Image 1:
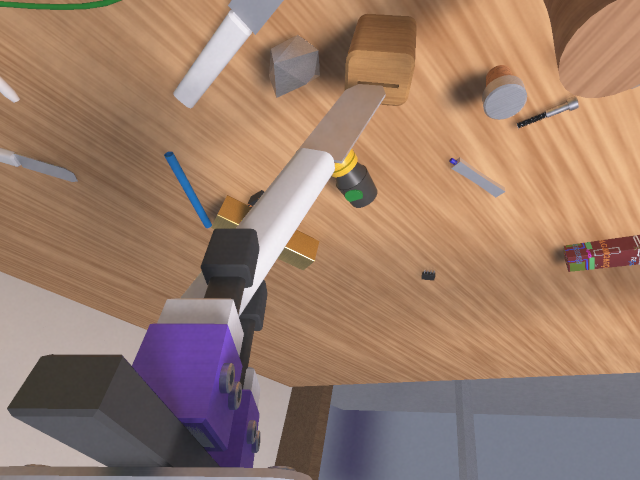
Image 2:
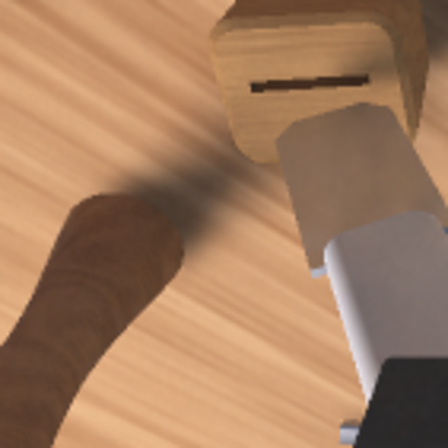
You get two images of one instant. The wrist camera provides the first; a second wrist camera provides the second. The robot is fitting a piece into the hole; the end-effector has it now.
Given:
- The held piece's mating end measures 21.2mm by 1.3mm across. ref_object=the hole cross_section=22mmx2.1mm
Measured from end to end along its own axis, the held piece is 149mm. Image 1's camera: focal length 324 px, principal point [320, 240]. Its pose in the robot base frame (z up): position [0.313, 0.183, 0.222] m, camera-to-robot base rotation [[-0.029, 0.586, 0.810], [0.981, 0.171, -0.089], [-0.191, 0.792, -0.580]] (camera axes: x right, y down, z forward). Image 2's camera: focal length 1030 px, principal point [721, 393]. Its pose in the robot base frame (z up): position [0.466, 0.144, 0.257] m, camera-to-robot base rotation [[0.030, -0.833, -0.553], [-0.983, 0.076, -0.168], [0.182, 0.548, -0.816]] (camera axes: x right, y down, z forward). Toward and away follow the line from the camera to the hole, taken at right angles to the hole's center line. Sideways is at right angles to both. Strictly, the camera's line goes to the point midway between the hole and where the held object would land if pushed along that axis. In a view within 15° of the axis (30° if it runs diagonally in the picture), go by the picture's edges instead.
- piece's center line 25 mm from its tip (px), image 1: [352, 110]
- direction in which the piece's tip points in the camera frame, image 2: [-0.42, -0.51, 0.75]
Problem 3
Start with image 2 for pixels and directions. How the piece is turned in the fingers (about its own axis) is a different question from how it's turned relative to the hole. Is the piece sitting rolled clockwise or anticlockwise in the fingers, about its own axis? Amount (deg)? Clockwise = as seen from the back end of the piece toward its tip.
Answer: 4° anticlockwise
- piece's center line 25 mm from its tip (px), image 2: [347, 158]
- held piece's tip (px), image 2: [328, 113]
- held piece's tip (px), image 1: [370, 85]
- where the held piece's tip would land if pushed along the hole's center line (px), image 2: [334, 99]
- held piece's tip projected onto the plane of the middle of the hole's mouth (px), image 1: [371, 77]
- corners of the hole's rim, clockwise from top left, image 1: [357, 81], [399, 84], [398, 88], [357, 84]
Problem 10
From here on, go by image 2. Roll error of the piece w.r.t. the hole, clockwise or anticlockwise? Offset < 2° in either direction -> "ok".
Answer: anticlockwise
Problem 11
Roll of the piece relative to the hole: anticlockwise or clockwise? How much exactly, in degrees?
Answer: 8° anticlockwise
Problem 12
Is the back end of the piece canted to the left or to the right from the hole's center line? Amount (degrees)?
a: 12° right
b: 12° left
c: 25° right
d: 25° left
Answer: a
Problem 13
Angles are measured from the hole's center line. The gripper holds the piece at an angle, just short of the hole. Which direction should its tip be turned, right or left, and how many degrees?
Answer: Right, 12 degrees
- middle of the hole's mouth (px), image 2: [310, 83]
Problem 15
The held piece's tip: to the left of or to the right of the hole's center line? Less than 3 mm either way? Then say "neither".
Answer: right
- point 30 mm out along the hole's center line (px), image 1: [372, 116]
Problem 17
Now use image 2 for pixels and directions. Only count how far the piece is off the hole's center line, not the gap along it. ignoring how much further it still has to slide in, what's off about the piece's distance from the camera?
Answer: it's too far
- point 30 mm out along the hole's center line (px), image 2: [284, 138]
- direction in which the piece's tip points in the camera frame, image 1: [0.42, -0.73, 0.54]
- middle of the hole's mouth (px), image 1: [378, 84]
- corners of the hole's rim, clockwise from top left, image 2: [248, 81], [368, 74], [370, 84], [251, 92]
